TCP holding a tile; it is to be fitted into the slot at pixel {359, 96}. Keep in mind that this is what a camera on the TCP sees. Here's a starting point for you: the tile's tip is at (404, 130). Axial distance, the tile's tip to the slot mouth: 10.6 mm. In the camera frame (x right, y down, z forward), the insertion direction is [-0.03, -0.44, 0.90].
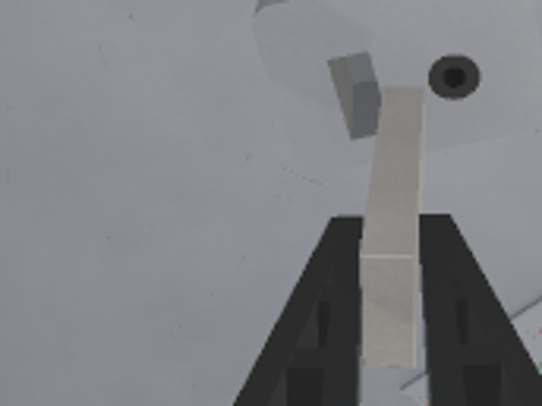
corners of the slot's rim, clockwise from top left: (326, 59), (368, 51), (391, 132), (350, 140)
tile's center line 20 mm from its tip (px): (398, 192)
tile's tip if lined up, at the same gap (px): (358, 131)
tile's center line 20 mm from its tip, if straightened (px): (406, 206)
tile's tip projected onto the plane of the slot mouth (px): (402, 96)

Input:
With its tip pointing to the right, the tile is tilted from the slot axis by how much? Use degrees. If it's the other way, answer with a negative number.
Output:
+4

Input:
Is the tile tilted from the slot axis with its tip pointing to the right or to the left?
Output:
right

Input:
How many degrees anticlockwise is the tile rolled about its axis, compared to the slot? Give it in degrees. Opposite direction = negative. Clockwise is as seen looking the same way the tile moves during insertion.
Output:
-12

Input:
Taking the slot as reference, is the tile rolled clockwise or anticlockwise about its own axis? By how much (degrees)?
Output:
12° clockwise

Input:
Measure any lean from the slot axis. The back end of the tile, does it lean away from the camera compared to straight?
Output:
No
